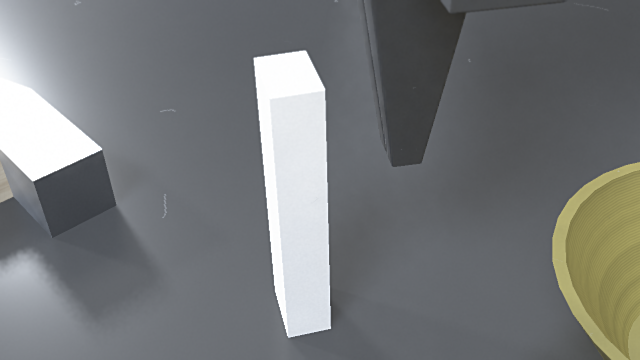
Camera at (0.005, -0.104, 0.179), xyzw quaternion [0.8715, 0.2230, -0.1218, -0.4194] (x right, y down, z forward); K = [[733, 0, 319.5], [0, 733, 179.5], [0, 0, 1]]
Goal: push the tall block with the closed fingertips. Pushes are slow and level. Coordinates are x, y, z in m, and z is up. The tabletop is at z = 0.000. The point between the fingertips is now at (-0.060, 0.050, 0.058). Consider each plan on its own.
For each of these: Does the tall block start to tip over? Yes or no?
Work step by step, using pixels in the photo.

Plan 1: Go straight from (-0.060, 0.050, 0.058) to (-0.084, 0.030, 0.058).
Center of mass: (296, 206)
Path: (400, 153) to (290, 167)
The push is 0.058 m up, and the edge of the base is 0.007 m past the center of mass.
Tipping takes table friction over about 0.1, and most tables have more.
Answer: Yes

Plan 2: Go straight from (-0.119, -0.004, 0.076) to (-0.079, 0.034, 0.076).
Center of mass: (296, 206)
Path: (91, 142) to (308, 108)
The push is 0.076 m up, and the edge of the base is 0.007 m past the center of mass.
Tipping takes table friction over about 0.1, and most tables have more.
Answer: Yes
